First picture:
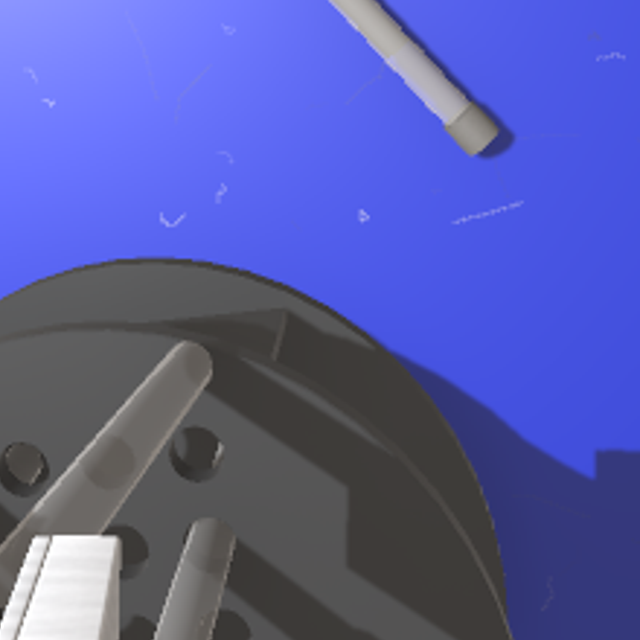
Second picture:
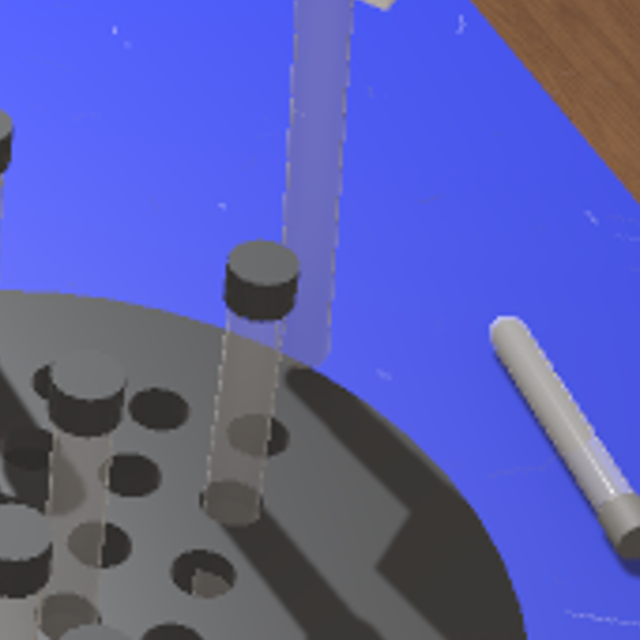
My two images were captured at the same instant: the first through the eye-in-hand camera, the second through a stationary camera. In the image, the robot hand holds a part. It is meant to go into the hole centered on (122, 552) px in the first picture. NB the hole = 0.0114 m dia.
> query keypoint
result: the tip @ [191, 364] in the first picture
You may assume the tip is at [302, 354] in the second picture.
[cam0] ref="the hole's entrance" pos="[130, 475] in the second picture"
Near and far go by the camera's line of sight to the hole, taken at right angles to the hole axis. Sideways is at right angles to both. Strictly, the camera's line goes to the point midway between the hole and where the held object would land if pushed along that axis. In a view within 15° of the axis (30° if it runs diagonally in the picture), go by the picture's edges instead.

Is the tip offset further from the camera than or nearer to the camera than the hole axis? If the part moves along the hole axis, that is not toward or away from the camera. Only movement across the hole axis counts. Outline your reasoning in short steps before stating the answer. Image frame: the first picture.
The first picture: tip at [191, 364], hole at [122, 552]
The second picture: tip at [302, 354], hole at [130, 475]
Let g be the gap along the axis, d the offset away from the first picture's camera, and s the offset to the right in the first picture
s ≈ -2.9 mm
In the first picture it looks -34.4 mm out along the axis: 0.55 g + 0.83 d + 0.01 s = -34.4
In the second picture it looks 25.8 mm out along the axis: 0.72 g - 0.49 d - 0.49 s = 25.8
Solving: g = 3.9 mm, d = -44.0 mm
Final answer: Nearer
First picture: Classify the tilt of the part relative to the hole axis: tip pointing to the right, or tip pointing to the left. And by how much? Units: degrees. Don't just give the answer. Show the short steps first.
Tip at [191, 364]
50 mm back along its center line: [102, 477]
If it were straight, that would be at [128, 497]
The difference has a component of 32.3 px to the left
At about 6.61 px/mm, that's 32.3 / 6.61 = 4.9 mm
Its tail end leans asin(4.9 / 50) = 6° that way, so its tip points to the right
Final answer: Right, 6 degrees
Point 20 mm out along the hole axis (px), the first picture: [94, 614]
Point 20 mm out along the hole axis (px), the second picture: [138, 392]
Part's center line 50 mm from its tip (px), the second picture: [316, 127]
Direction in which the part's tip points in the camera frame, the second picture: [0.06, 0.83, 0.55]
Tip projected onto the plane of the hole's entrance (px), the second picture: [299, 371]
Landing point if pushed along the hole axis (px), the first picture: [194, 356]
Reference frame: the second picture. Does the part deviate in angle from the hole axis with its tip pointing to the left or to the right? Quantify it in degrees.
Right, 4 degrees
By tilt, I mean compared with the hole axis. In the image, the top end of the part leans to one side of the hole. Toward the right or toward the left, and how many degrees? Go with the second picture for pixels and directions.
Toward the left, 4°
